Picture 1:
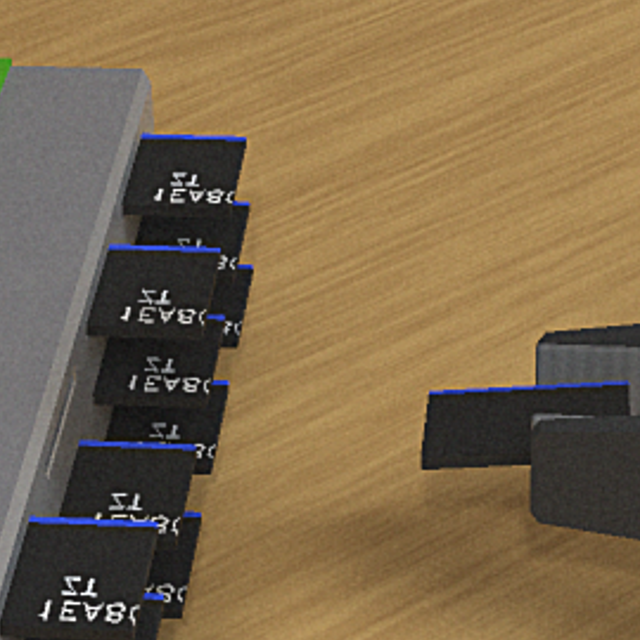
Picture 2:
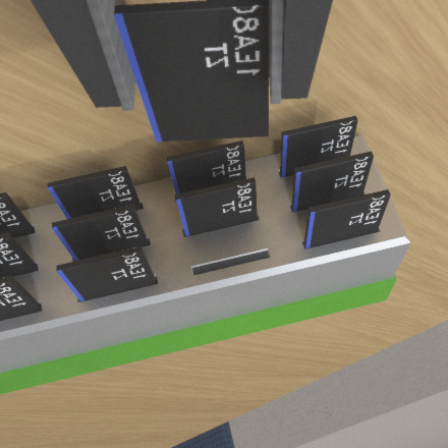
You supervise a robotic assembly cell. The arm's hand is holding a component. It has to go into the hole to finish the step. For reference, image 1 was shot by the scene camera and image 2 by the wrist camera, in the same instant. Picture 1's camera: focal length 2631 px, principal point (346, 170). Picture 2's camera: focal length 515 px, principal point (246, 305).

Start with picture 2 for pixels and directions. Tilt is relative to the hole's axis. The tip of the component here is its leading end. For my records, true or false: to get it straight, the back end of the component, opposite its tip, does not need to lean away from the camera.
False

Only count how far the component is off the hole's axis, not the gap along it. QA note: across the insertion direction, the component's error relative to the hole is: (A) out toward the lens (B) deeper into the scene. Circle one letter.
A

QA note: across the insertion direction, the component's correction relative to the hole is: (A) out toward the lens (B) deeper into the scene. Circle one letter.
B

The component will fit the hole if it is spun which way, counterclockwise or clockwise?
counterclockwise

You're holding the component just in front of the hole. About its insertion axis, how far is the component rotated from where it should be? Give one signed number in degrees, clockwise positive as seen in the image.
+12°
